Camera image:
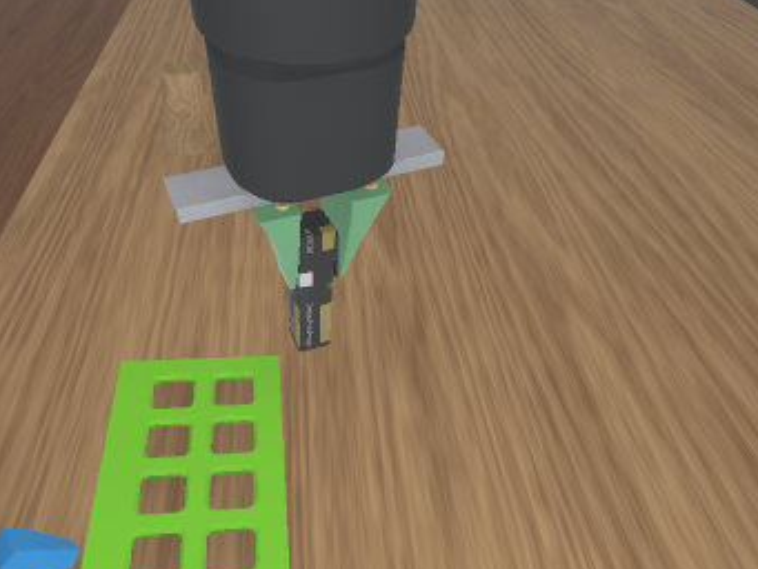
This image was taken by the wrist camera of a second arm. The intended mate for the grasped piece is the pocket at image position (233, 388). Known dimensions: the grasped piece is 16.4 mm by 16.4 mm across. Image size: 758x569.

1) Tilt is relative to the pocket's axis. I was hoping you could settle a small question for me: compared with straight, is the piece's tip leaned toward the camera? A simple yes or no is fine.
No
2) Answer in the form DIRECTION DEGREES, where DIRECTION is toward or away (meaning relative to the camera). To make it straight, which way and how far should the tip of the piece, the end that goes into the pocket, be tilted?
toward 5
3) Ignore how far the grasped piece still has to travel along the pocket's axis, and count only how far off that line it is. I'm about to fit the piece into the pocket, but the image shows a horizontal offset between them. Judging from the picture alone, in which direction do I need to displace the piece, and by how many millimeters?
Left, 37.8 mm.
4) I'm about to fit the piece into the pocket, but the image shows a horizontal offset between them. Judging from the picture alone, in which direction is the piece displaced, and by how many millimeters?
Right, 37.8 mm.
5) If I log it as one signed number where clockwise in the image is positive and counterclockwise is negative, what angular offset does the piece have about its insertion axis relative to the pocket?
-17°
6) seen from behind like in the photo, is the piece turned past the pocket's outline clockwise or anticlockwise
anticlockwise
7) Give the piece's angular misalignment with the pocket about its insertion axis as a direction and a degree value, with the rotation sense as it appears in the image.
anticlockwise 17 deg
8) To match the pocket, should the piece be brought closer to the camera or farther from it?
Closer
